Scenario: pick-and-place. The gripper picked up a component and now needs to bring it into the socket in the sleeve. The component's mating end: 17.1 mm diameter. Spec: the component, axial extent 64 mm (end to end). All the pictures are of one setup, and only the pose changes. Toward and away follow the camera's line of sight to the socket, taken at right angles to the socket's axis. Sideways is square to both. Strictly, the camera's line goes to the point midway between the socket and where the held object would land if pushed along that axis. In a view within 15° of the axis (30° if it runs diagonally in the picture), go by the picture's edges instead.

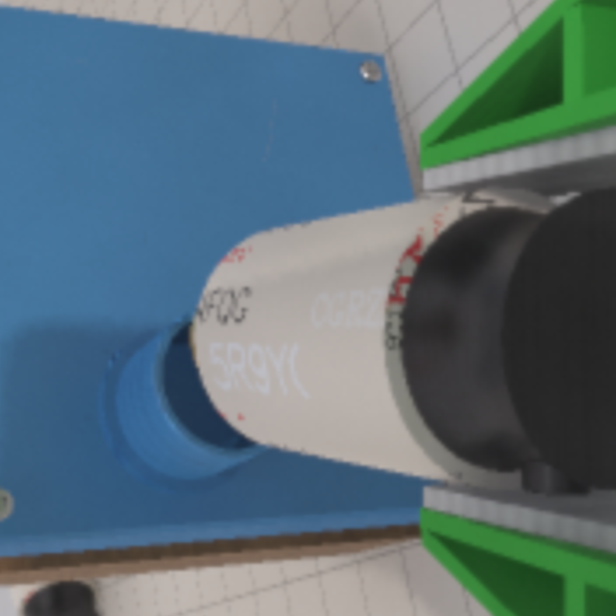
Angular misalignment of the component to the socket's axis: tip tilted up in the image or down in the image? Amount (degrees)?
Up, 15.9°

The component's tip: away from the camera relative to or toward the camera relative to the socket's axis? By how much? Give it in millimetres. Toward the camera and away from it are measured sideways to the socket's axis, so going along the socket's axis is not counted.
Away, 4.3 mm

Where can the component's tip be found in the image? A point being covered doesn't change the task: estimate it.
[243, 337]

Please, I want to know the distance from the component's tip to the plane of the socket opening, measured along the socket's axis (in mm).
3.1 mm

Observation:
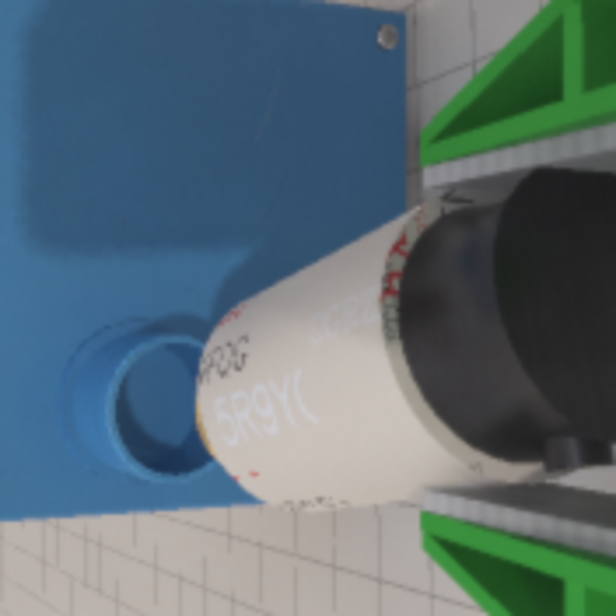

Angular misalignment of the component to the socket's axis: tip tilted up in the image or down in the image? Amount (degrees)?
Down, 12.6°

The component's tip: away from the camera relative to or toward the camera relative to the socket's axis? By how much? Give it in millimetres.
Away, 5.4 mm

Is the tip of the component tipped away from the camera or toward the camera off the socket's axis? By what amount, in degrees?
Away, 2.2°

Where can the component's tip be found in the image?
[248, 414]

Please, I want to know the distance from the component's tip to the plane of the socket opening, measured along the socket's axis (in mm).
12.0 mm

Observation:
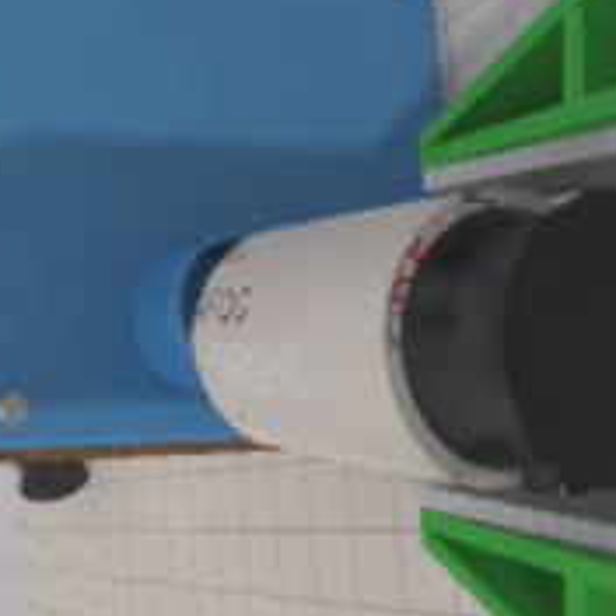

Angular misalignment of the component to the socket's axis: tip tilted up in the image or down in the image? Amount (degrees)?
Up, 6.9°

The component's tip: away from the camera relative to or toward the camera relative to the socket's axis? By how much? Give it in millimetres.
Toward, 2.2 mm

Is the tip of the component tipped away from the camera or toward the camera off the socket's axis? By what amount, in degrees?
Away, 2.5°

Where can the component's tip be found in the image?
[243, 337]

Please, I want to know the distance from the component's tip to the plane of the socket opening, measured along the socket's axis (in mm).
1.2 mm

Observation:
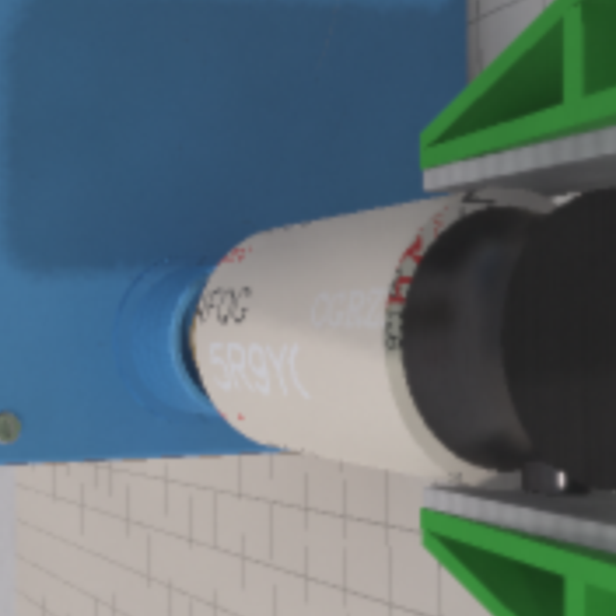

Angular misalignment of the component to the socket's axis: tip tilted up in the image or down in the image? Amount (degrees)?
Up, 0.2°

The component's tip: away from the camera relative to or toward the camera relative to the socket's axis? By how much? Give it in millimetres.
0.0 mm

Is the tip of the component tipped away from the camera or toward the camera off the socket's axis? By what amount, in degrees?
Toward, 0.3°

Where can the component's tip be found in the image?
[243, 337]

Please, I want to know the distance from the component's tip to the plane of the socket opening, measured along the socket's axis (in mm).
0.2 mm

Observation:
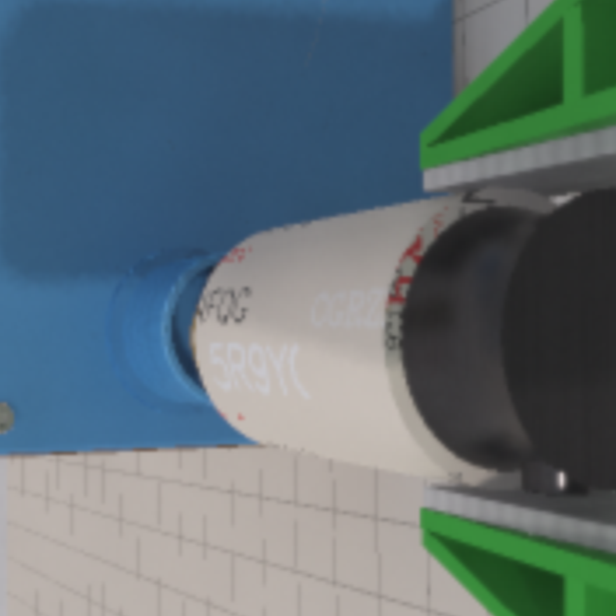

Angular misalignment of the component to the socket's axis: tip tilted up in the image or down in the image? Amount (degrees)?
Up, 0.7°

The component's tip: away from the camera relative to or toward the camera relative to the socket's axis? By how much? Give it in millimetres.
0.0 mm

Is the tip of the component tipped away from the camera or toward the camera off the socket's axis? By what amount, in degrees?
Away, 0.4°

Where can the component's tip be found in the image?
[243, 337]

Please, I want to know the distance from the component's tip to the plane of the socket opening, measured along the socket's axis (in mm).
2.8 mm

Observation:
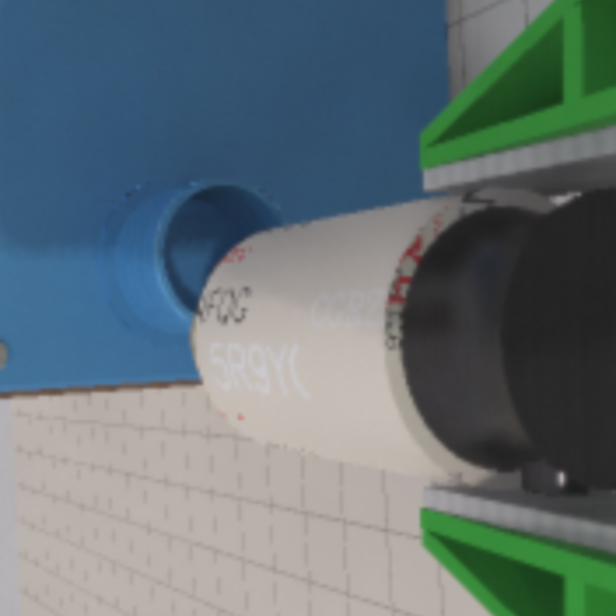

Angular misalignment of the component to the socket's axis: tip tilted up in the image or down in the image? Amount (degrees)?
0.0°

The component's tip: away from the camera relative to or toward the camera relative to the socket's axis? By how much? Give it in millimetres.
Away, 1.5 mm

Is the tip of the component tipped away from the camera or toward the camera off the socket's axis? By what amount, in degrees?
0.0°

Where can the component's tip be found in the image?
[243, 337]

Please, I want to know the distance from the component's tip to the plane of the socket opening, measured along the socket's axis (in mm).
0.1 mm

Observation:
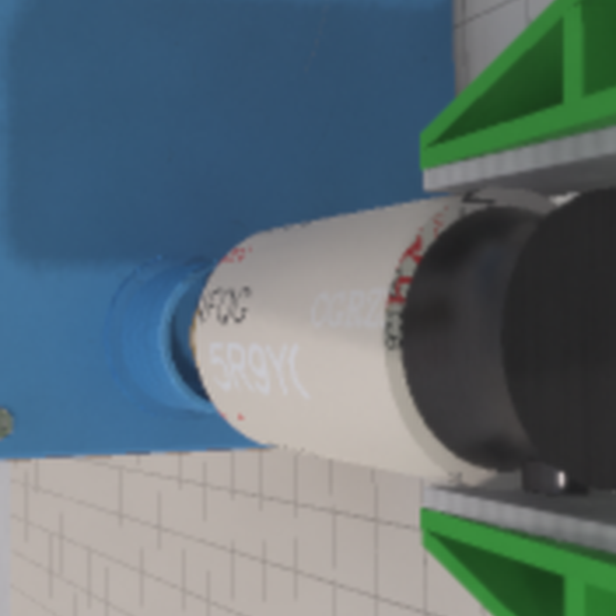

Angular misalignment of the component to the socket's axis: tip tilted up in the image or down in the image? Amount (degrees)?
0.0°

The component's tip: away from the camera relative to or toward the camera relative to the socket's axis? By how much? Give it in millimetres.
0.0 mm

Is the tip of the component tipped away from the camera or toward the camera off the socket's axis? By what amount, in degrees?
0.0°

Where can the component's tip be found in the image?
[243, 337]

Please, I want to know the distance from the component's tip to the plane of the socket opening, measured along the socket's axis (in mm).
3.7 mm
